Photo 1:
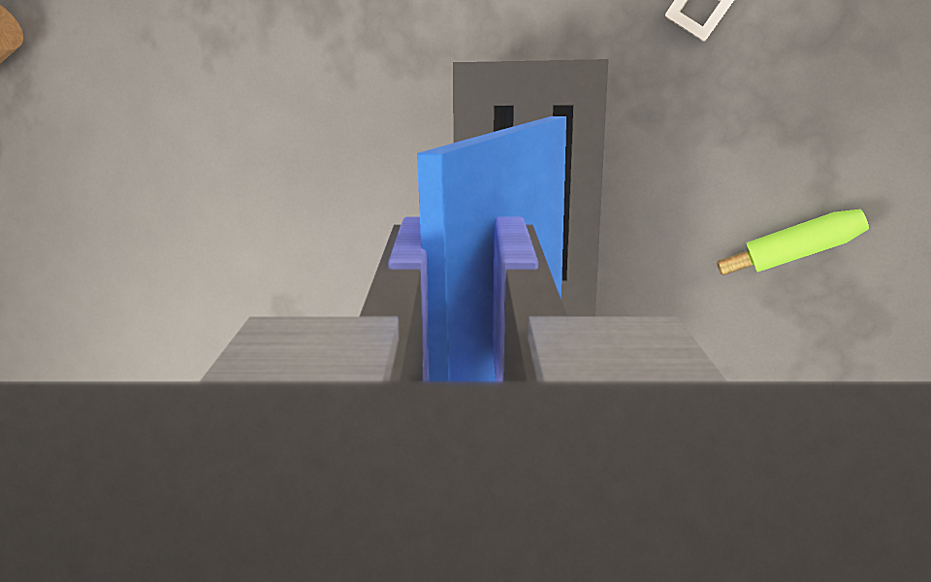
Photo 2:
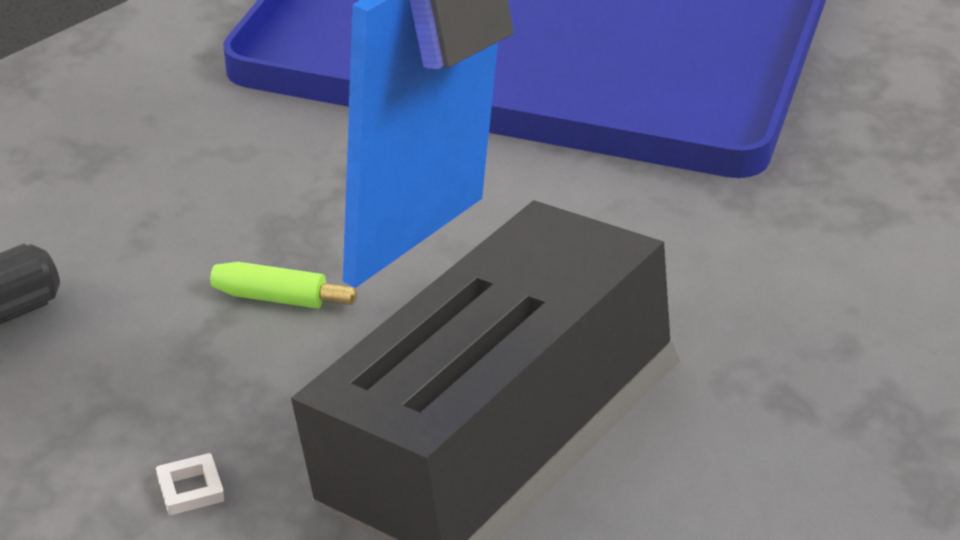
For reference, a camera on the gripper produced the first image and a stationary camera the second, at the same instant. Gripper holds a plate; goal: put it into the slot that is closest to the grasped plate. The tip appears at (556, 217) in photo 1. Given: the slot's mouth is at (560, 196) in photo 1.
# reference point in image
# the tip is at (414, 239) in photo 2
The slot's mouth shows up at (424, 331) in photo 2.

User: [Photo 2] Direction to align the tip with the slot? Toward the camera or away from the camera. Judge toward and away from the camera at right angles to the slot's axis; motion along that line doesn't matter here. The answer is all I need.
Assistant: Toward
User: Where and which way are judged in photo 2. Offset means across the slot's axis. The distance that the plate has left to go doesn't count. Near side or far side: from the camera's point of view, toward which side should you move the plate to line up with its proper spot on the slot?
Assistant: Near side
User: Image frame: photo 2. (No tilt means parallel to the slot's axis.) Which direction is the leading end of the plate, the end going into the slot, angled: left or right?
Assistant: left
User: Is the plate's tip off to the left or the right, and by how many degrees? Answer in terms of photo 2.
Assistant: The left, 10.4°
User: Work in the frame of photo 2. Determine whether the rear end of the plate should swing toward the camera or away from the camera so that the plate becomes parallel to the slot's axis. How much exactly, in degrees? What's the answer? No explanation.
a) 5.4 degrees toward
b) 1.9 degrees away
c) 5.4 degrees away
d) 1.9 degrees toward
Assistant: c
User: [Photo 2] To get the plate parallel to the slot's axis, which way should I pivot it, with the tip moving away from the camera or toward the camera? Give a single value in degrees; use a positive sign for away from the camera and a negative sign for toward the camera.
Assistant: -5.4
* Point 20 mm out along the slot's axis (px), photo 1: (557, 204)
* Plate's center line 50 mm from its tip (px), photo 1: (496, 268)
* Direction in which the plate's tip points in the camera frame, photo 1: [0.36, -0.31, 0.88]
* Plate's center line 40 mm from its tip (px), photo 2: (423, 110)
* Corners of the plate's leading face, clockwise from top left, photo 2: (342, 282), (470, 193), (482, 199), (354, 289)
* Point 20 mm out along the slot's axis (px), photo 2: (414, 270)
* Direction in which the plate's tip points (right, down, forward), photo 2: [-0.08, 0.78, 0.63]
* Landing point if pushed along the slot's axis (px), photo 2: (429, 326)
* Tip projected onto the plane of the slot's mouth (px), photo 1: (560, 203)
